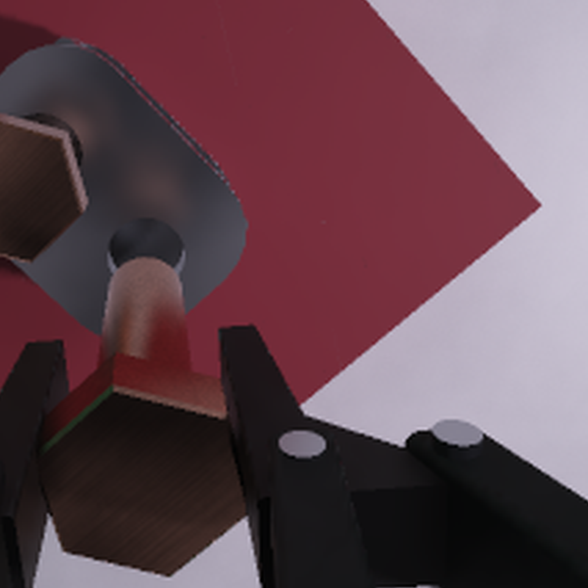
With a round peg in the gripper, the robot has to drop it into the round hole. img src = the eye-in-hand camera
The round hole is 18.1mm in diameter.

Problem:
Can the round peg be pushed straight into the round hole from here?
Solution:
Yes. It's lined up and straight, so push it straight in.
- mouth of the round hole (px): (146, 255)
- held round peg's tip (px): (145, 292)
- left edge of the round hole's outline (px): (107, 254)
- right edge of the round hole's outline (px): (184, 256)
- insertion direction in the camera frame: [0.00, -0.27, 0.96]
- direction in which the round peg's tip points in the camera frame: [0.00, -0.27, 0.96]
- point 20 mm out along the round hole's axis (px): (145, 285)
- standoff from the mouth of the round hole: 24 mm
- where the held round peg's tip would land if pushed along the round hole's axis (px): (146, 255)
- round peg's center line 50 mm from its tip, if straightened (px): (143, 430)
